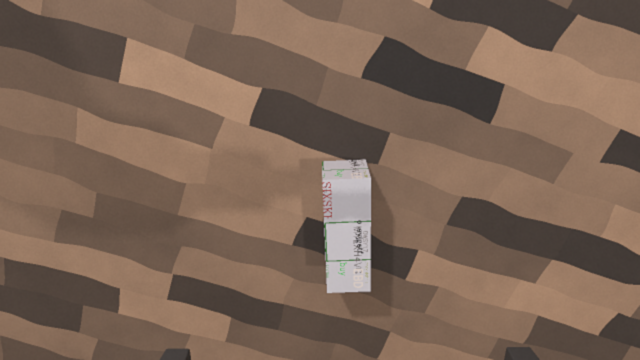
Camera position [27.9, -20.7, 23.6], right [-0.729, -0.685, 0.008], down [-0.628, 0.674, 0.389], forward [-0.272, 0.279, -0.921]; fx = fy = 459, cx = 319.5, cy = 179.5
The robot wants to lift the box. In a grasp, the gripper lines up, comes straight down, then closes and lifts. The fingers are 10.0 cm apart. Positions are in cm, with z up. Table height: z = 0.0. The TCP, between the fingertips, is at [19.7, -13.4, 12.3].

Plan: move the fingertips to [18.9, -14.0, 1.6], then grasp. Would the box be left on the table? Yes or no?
No

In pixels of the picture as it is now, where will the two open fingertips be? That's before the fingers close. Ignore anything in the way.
[260, 210] and [447, 210]

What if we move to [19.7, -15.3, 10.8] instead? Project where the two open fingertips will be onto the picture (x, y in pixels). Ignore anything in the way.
[237, 294] and [531, 292]

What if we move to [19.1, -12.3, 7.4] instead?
[216, 294] and [450, 293]
